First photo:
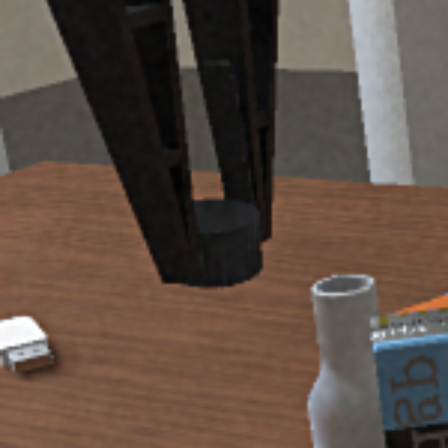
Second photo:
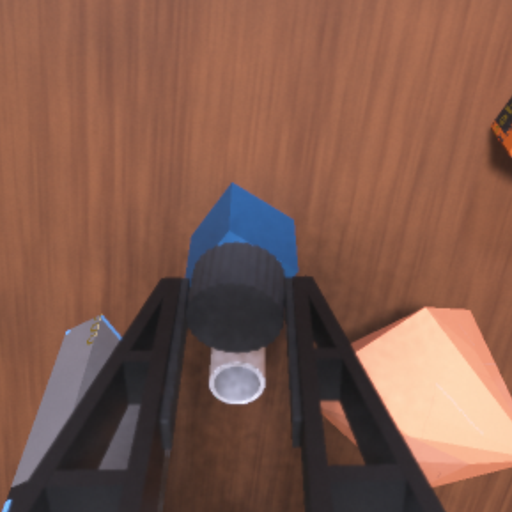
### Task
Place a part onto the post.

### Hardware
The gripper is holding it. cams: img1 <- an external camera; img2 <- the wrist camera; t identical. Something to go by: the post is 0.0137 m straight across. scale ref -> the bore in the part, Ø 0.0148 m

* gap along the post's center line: 2 mm
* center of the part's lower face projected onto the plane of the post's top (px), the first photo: [217, 275]
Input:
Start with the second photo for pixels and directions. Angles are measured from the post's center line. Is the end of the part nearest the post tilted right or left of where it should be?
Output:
right
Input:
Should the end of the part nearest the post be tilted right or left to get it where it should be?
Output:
left
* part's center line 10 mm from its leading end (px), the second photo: [235, 309]
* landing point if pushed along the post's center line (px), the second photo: [239, 273]
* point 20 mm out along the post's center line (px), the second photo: [234, 446]
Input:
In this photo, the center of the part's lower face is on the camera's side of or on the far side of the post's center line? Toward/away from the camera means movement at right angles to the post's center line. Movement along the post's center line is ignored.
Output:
camera's side
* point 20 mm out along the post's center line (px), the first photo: [331, 195]
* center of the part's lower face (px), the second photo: [239, 277]
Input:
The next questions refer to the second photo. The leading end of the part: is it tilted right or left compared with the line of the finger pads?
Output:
right
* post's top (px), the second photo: [237, 384]
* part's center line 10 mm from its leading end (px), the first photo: [212, 227]
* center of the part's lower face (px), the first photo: [216, 268]
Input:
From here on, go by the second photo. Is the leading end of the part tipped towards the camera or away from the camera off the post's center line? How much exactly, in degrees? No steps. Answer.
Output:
towards, 8°
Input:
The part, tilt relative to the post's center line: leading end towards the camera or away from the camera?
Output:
towards
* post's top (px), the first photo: [343, 284]
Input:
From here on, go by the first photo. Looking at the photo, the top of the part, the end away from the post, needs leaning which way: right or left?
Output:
left
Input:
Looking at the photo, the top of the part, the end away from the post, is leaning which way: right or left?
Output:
right
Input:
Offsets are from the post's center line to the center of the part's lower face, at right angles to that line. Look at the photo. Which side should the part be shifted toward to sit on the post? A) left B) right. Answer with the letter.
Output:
B
